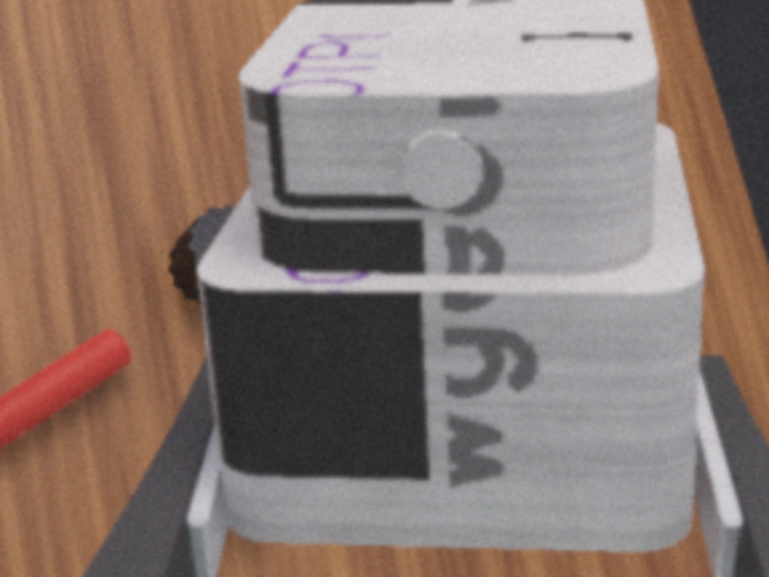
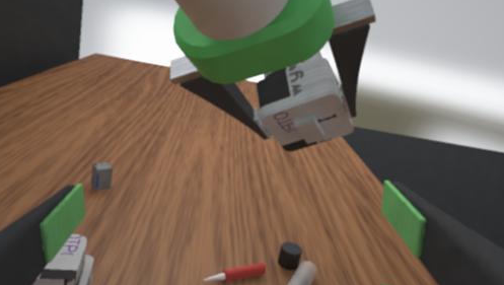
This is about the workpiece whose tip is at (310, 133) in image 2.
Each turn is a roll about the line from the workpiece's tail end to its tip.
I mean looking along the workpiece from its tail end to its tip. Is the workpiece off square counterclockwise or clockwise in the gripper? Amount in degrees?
clockwise, 4 degrees
